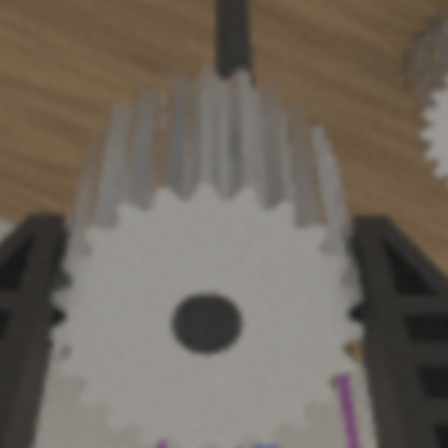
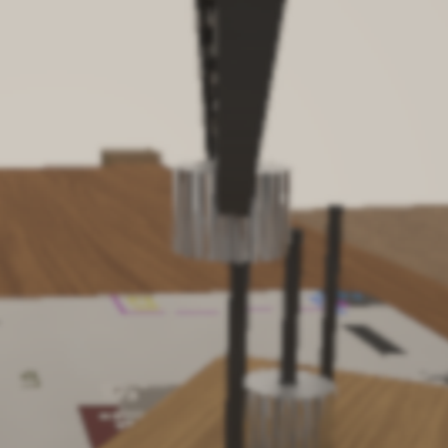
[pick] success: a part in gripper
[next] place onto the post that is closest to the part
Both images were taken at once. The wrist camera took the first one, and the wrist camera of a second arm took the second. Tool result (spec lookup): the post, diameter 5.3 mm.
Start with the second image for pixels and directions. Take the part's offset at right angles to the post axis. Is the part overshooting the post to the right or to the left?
left
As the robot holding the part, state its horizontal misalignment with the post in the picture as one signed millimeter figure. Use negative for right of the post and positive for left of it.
+3 mm
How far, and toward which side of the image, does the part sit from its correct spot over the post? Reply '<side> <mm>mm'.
left 3mm
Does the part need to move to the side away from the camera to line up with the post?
Yes
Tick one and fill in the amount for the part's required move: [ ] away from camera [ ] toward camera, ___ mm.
Away from camera, 4 mm
